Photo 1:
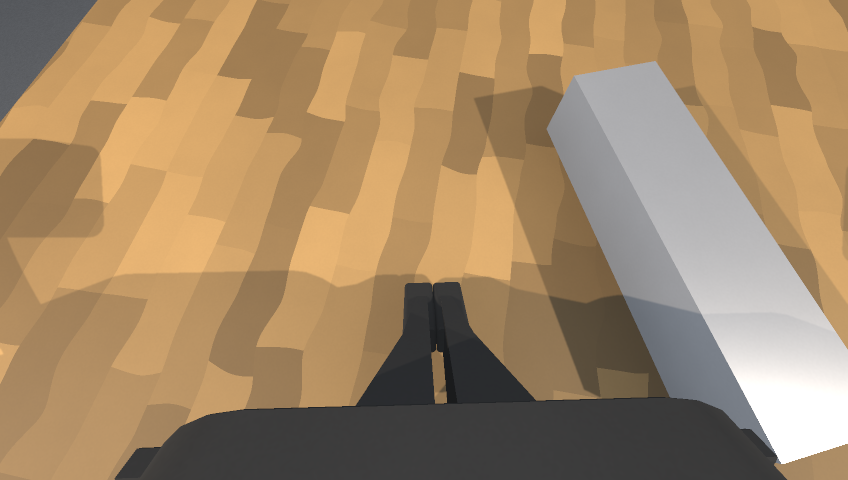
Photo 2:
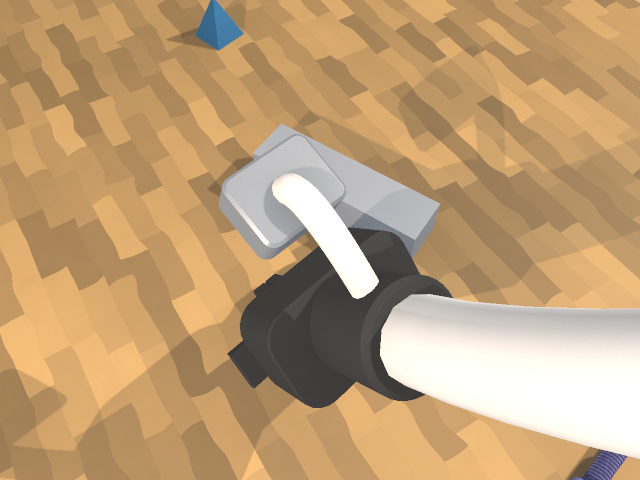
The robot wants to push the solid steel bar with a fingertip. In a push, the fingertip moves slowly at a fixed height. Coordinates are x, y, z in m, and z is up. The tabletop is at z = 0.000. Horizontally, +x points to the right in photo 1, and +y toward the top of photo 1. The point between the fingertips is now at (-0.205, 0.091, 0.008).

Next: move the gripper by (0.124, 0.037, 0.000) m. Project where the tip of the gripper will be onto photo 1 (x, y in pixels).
(732, 204)

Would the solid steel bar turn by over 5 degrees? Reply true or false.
true

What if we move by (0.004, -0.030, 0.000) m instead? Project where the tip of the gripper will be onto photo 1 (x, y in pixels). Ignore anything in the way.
(444, 380)
